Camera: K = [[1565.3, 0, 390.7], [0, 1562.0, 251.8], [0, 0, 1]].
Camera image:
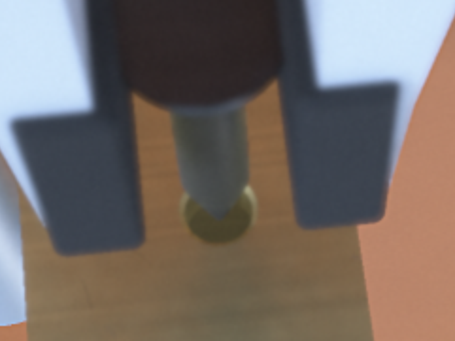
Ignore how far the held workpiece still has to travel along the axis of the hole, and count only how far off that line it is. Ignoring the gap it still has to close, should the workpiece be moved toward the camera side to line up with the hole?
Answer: No
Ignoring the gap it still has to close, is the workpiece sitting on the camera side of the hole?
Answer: Yes
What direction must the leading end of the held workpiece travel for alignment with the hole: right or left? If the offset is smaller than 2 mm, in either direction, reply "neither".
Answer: neither
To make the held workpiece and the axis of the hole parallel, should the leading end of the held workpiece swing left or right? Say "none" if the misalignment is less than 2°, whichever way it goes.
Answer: none
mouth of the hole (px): [218, 210]
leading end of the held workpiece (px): [219, 215]
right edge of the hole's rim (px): [252, 206]
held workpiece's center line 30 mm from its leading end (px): [200, 49]
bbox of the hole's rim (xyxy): [184, 179, 252, 241]
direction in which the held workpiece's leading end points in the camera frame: [-0.06, 0.38, 0.92]
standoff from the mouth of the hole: 2 mm
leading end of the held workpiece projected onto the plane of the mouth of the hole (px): [220, 223]
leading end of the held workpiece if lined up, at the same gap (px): [217, 202]
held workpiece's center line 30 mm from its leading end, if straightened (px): [200, 49]
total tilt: 0°
